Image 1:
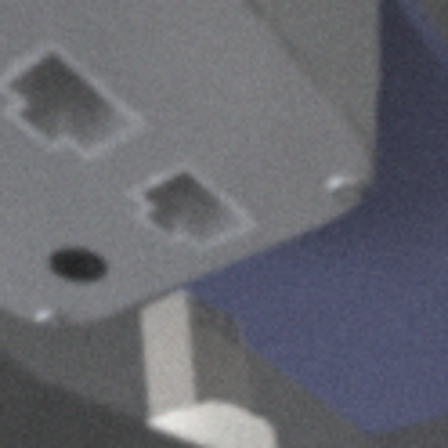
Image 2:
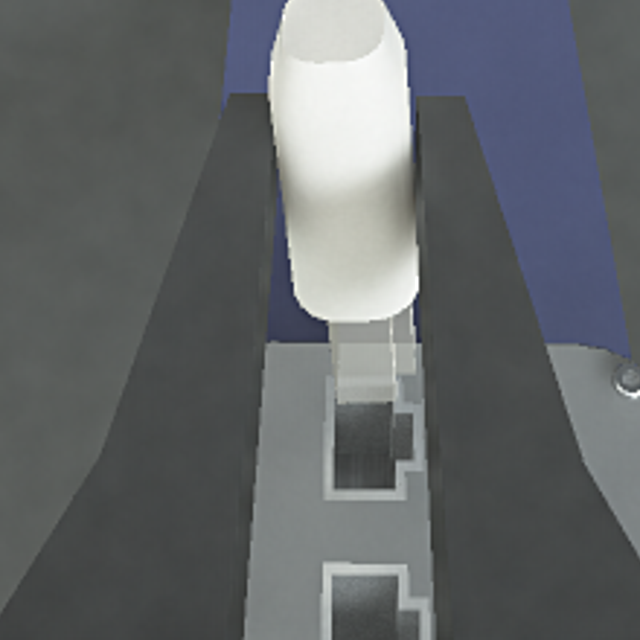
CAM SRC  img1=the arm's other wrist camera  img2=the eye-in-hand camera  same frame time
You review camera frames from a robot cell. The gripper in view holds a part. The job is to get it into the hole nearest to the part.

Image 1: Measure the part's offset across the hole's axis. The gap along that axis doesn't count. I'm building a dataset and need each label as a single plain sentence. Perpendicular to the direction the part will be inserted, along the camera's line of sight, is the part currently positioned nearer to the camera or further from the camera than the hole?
It is positioned further from the camera.
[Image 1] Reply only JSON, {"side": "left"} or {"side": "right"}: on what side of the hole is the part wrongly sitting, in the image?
{"side": "right"}
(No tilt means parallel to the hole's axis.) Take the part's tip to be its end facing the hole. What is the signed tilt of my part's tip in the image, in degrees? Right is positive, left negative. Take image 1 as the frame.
-8°
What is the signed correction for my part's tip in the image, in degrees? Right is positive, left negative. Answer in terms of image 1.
8°
